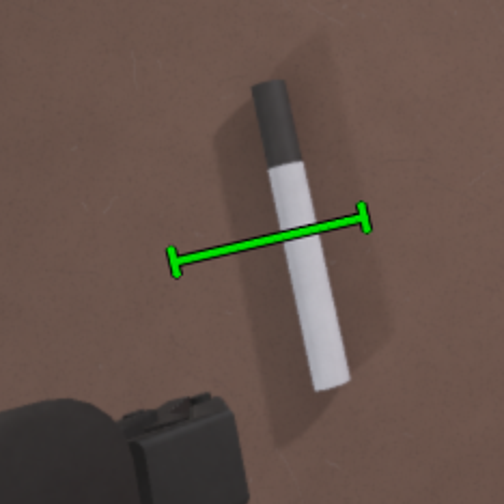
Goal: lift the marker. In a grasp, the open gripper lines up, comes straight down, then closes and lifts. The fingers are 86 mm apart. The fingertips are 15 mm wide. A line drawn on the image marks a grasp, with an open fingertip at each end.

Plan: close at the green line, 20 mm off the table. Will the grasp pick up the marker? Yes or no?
No
